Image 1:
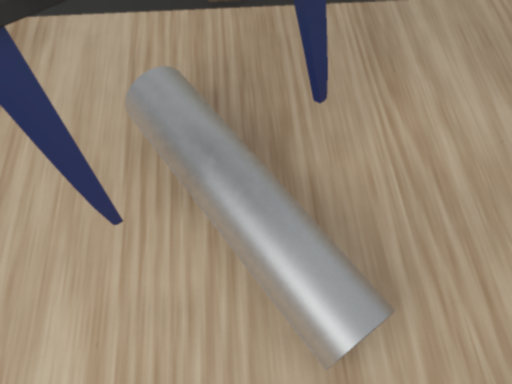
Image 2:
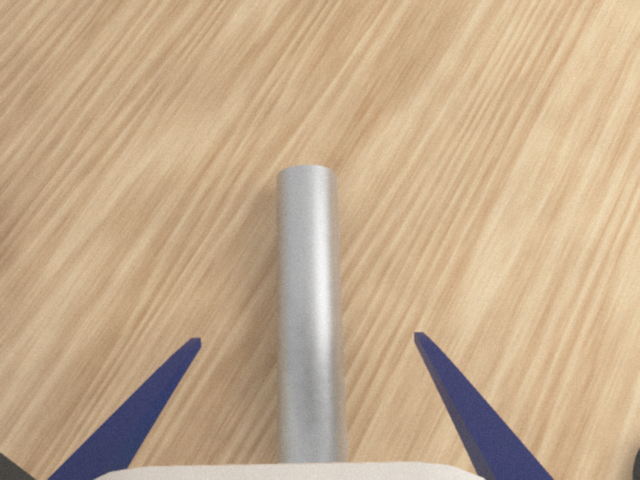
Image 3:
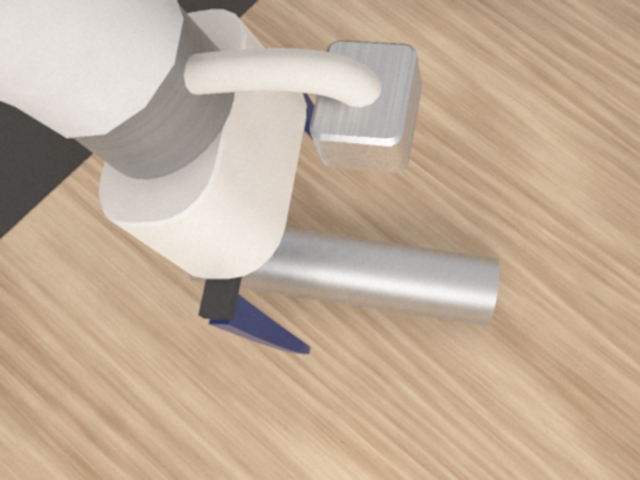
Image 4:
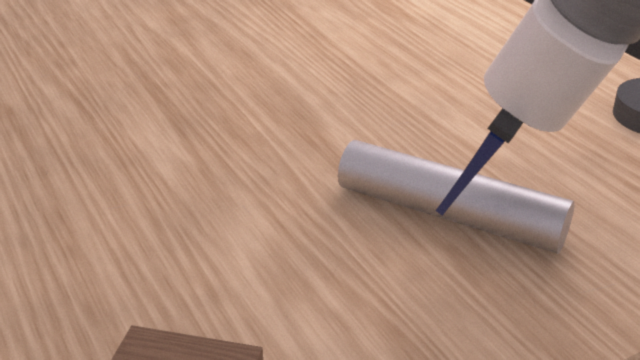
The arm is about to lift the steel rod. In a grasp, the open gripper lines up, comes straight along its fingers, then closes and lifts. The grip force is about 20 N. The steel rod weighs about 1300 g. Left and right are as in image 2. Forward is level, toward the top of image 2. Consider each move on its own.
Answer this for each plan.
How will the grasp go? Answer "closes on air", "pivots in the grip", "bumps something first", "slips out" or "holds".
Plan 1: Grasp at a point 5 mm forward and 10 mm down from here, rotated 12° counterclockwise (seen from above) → slips out
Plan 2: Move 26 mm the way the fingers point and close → holds
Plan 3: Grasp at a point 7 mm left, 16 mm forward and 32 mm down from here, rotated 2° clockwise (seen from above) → holds
